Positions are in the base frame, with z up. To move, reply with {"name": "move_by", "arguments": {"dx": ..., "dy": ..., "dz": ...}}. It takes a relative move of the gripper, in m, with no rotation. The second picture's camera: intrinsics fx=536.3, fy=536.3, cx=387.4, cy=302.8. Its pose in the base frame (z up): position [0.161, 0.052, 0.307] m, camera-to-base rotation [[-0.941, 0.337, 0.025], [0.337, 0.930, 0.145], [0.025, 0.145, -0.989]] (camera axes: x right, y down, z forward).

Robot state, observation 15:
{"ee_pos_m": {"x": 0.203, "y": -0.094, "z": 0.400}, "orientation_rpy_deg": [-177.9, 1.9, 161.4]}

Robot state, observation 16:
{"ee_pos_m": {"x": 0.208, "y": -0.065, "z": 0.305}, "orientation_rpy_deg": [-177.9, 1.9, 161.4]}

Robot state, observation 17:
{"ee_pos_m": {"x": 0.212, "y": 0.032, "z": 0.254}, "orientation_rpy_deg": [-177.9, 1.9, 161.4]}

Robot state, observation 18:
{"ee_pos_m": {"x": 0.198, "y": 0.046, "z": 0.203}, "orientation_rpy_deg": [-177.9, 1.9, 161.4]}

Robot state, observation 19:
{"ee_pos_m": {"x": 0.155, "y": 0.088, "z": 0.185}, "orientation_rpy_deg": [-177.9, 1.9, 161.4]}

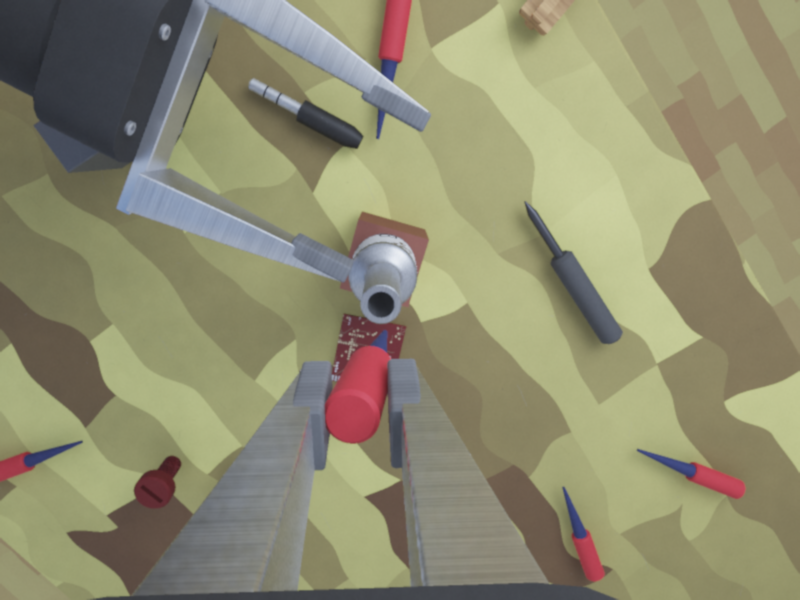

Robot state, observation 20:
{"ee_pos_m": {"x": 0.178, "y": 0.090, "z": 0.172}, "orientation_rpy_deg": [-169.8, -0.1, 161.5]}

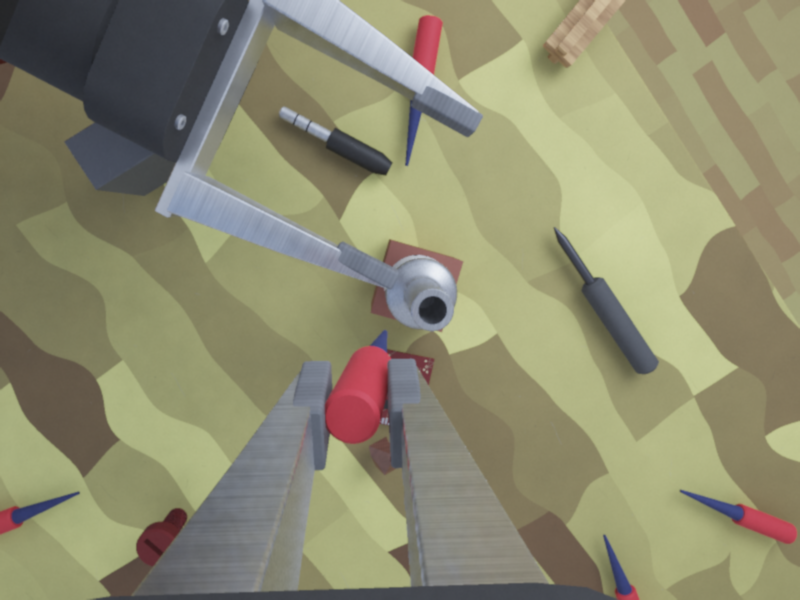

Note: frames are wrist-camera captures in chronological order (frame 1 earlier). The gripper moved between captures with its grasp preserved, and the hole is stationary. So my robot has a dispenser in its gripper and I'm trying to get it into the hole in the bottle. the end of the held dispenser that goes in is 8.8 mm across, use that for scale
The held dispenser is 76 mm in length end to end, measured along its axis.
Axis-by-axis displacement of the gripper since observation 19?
{"x": 0.023, "y": 0.002, "z": -0.013}
